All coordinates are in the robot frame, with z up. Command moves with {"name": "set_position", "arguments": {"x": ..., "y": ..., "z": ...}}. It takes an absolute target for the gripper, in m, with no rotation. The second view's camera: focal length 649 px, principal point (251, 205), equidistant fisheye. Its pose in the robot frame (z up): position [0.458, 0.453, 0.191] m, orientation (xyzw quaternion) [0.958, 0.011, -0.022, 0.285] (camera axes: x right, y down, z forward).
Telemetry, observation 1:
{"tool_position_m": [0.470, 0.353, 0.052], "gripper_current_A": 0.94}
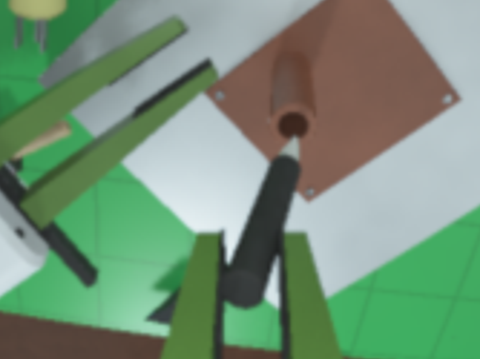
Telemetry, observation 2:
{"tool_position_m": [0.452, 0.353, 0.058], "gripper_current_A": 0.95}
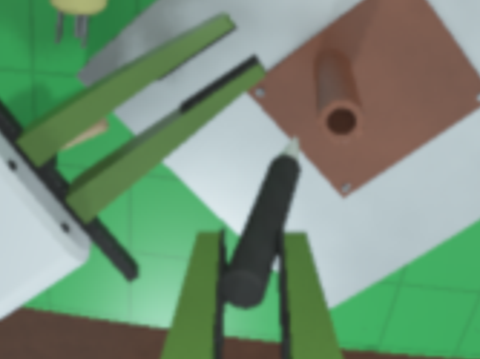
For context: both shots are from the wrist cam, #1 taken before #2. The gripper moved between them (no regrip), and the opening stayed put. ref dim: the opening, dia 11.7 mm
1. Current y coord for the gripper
0.353 m
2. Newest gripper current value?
0.95 A
